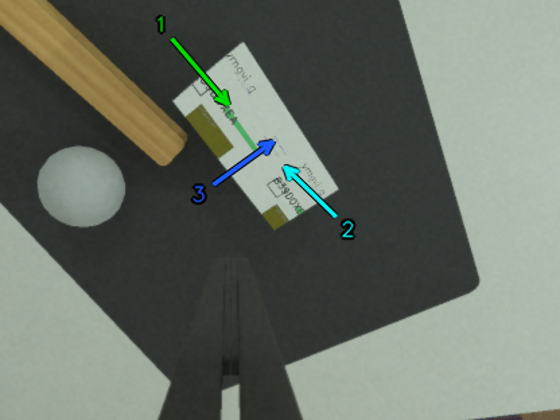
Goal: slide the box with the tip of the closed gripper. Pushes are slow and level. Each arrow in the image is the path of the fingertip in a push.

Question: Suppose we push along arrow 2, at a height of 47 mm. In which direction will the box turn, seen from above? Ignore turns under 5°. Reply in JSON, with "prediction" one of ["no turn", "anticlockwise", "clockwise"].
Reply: {"prediction": "no turn"}
